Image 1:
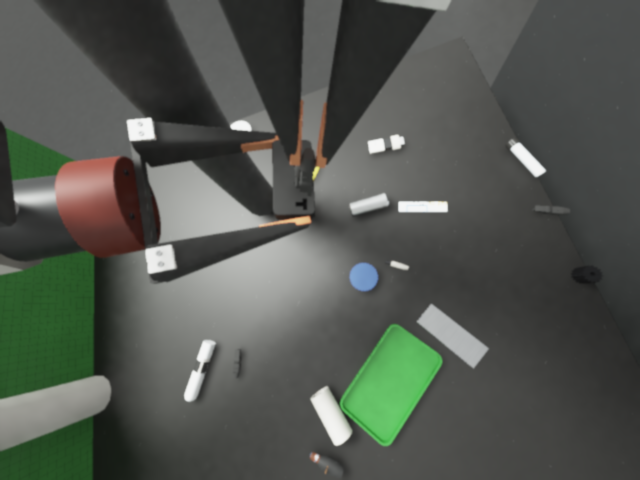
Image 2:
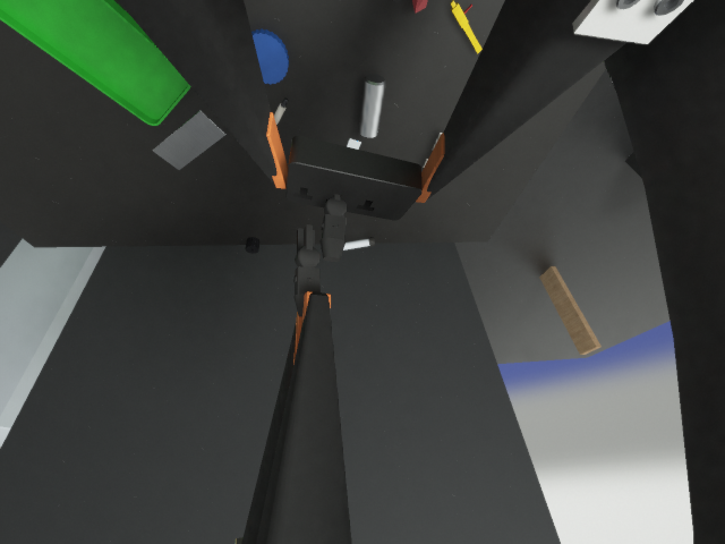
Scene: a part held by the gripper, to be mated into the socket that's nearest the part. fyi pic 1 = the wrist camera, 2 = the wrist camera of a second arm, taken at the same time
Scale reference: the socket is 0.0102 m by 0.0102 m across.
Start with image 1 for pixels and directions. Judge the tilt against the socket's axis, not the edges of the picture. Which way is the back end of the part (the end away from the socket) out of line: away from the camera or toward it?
Away from the camera
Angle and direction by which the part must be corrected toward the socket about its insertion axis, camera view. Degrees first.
8° counterclockwise
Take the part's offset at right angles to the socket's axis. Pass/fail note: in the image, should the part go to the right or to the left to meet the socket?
To the left
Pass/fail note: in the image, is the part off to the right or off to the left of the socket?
Off to the right
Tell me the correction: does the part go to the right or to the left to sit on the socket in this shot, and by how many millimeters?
To the left, 2.6 millimeters
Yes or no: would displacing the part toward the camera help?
Yes
